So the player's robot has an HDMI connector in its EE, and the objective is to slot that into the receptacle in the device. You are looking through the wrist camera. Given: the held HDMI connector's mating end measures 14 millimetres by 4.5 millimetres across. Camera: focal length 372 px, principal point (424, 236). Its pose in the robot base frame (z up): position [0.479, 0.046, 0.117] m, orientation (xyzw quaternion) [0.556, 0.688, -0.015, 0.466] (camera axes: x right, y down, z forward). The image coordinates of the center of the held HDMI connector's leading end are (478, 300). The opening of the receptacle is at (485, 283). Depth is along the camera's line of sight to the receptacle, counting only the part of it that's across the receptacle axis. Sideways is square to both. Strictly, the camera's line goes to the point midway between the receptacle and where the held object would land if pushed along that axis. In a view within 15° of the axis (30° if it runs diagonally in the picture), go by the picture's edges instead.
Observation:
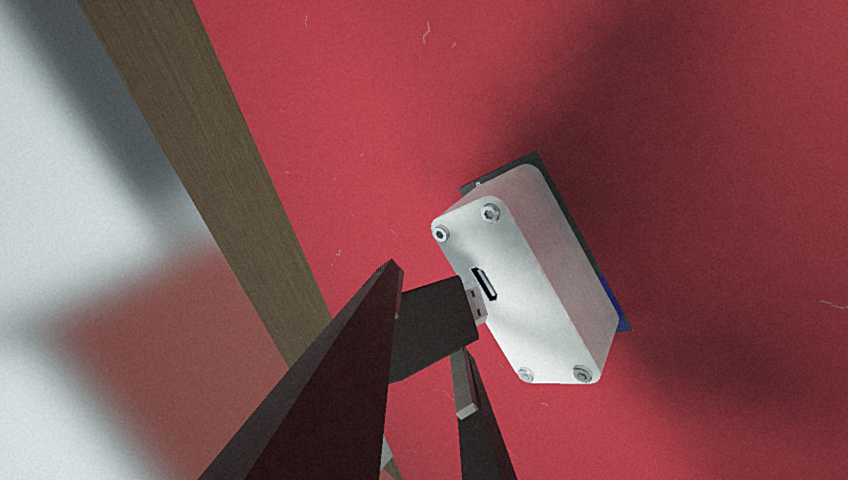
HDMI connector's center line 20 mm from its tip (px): (437, 318)
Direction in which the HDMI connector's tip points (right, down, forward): [0.71, -0.13, 0.70]
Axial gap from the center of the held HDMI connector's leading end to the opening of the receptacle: 11.3 mm
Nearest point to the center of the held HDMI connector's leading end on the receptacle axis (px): (470, 302)
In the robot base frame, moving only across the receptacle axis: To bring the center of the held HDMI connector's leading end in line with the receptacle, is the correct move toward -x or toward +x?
+x
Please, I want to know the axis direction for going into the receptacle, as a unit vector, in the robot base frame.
[0.10, -0.12, -0.99]
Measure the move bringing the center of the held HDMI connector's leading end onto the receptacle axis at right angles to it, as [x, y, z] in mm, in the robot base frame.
[2.2, -3.0, 0.6]
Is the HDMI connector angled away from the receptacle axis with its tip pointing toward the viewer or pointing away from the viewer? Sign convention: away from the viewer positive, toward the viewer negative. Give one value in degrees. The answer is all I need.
10
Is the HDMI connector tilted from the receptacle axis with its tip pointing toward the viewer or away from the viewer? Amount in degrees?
Away, 10°
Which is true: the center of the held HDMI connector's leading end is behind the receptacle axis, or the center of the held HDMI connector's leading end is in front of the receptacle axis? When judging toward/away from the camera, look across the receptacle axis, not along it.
In front
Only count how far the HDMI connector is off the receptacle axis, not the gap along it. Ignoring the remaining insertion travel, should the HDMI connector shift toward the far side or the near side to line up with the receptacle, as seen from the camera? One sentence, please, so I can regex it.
It should shift toward the far side.
